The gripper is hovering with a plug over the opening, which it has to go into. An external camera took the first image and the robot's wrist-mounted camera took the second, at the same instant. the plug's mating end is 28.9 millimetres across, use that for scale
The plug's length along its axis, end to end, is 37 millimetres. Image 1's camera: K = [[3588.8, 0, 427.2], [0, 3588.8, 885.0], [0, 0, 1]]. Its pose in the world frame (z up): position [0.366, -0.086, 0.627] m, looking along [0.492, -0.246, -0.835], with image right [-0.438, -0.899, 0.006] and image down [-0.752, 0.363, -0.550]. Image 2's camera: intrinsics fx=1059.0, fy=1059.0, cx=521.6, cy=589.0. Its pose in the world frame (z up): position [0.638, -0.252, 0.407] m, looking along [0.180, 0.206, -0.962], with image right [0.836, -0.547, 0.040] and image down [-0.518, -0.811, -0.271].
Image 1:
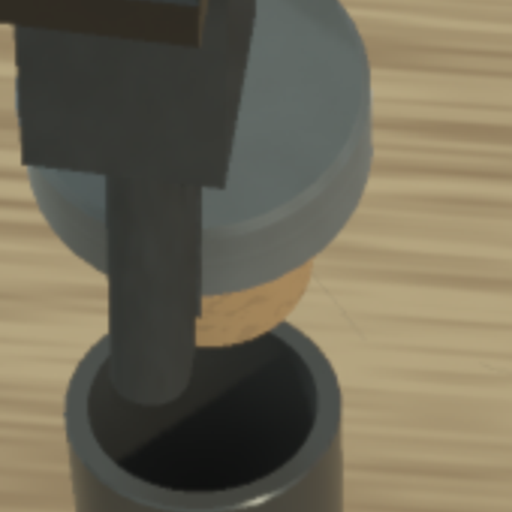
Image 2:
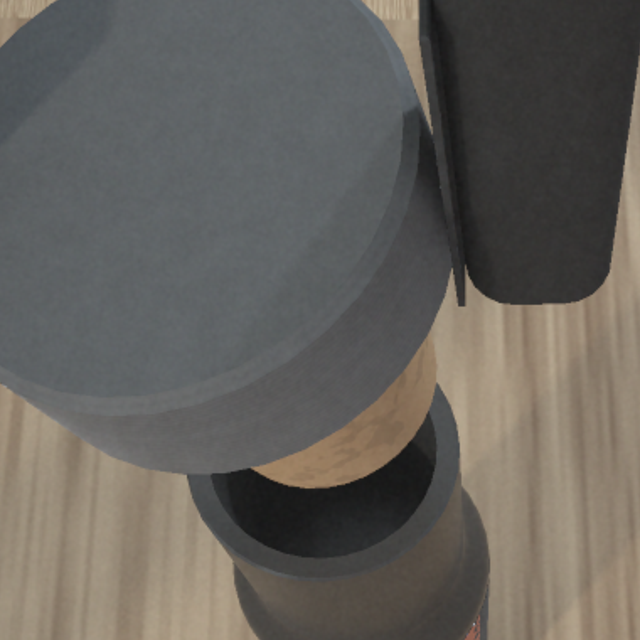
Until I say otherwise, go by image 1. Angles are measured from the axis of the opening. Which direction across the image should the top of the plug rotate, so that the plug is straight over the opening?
Right
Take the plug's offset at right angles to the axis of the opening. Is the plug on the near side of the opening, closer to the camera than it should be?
No
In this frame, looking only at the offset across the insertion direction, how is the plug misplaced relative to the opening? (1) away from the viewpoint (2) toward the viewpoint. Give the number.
1
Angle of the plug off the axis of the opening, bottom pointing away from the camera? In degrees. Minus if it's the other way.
+12
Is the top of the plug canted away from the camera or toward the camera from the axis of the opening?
Toward
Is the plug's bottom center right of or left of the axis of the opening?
Right
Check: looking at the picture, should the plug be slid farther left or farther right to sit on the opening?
Farther left
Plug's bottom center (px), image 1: [212, 257]
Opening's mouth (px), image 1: [202, 403]
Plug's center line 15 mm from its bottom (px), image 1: [204, 190]
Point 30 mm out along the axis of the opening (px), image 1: [191, 238]
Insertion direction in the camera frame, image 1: [-0.01, 0.55, 0.84]
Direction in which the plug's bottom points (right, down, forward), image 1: [0.00, 0.37, 0.93]
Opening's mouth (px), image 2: [323, 450]
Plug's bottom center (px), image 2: [325, 380]
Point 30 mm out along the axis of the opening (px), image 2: [282, 334]
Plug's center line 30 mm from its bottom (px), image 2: [200, 218]
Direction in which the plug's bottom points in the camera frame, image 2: [0.16, 0.25, 0.95]
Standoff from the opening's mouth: 23.1 mm
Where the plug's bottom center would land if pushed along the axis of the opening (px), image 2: [350, 462]
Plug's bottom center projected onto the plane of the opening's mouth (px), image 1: [220, 383]
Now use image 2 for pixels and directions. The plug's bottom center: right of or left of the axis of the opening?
Right
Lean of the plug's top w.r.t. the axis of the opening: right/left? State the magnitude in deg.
Left, 11 degrees
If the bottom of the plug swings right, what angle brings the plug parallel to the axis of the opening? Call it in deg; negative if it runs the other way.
-11
